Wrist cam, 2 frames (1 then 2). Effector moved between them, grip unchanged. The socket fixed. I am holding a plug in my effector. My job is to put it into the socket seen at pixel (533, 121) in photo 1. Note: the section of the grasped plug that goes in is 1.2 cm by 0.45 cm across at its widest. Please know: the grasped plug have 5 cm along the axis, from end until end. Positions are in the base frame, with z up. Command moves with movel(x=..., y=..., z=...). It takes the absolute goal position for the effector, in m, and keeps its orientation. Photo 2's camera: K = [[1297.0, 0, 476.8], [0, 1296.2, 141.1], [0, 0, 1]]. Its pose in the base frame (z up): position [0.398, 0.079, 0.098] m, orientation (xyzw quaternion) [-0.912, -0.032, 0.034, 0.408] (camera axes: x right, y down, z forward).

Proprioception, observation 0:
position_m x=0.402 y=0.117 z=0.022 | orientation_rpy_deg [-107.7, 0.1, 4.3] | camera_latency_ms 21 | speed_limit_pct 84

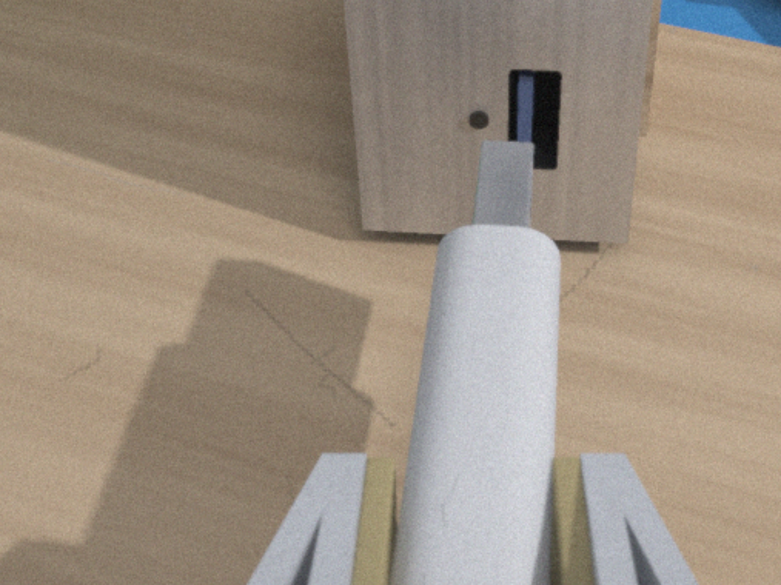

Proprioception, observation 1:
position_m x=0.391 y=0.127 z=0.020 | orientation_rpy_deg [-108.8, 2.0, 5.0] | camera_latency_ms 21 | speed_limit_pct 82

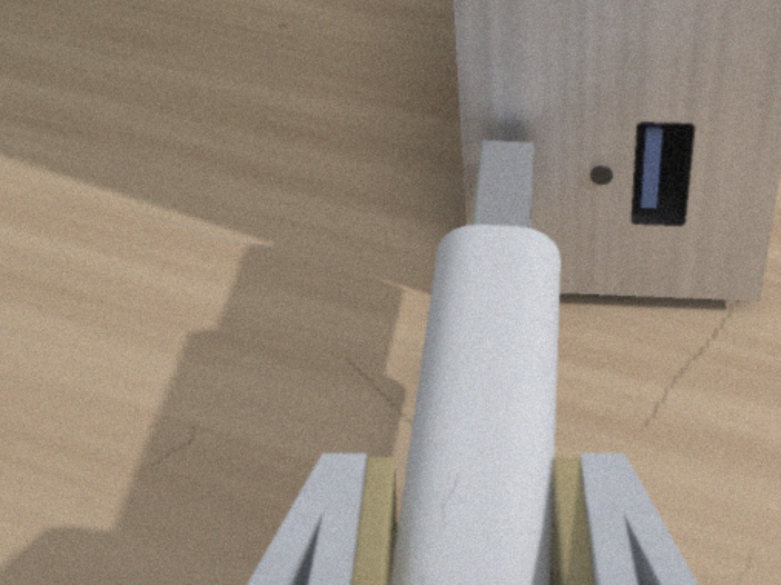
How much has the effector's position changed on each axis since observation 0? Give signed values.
x=-0.011 y=0.010 z=-0.002
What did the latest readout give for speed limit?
82%
